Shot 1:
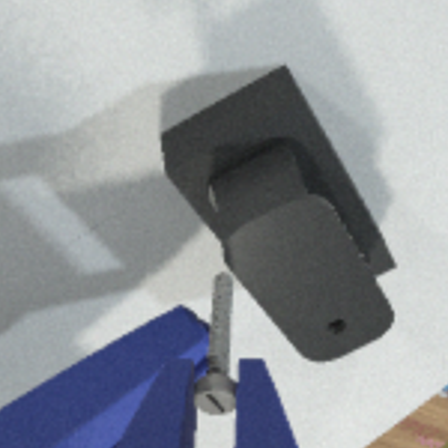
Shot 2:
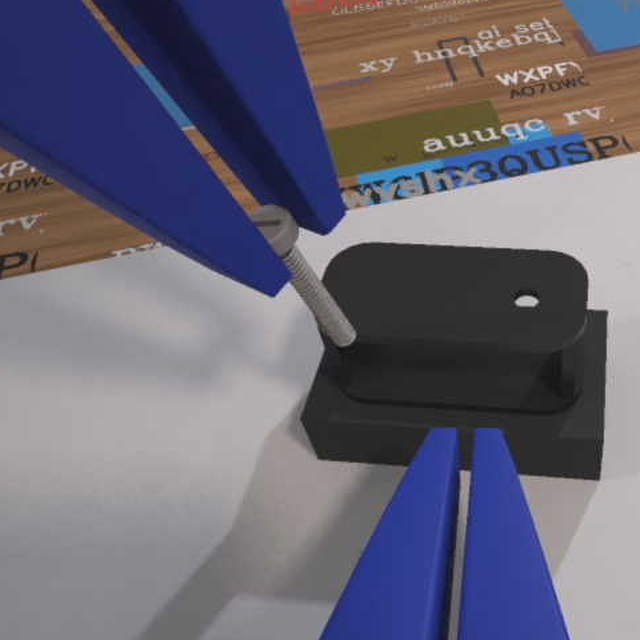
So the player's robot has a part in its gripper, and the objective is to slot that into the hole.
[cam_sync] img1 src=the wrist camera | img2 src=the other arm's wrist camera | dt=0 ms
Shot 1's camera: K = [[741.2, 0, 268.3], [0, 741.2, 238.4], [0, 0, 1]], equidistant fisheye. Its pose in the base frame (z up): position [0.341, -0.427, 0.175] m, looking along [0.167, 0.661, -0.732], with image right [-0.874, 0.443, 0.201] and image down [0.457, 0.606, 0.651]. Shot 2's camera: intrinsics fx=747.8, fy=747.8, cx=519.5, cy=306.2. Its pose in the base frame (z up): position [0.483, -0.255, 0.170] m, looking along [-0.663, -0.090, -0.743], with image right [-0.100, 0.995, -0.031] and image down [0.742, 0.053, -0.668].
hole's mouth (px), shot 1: (337,326)
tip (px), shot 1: (224,279)
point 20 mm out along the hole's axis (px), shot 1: (357,382)
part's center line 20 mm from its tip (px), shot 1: (220,338)
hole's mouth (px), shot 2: (526,298)
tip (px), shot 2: (345,337)
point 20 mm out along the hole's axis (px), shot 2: (524,232)
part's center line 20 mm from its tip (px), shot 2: (307,284)
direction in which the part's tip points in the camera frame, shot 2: [0.18, 0.54, 0.82]
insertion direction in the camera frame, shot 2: [0.03, 0.67, 0.74]
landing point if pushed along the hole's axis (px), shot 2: (347,341)
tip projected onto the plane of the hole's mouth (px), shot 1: (223,274)
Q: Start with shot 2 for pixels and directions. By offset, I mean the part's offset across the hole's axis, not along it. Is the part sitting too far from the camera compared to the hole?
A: No
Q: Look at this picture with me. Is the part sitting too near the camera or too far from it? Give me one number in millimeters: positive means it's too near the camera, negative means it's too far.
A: +4 mm
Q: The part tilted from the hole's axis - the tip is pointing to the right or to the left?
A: right
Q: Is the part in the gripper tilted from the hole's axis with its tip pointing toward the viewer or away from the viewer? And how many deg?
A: 7° away
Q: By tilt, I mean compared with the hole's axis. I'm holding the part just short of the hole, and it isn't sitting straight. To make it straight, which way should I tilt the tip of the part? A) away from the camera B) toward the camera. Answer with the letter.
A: B
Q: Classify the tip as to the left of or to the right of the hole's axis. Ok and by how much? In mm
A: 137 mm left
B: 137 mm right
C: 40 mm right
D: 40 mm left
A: D
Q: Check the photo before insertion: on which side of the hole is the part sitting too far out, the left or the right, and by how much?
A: The left, 40 mm
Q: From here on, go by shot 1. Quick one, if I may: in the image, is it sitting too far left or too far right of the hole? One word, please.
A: left
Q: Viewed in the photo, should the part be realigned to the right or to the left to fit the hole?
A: Right
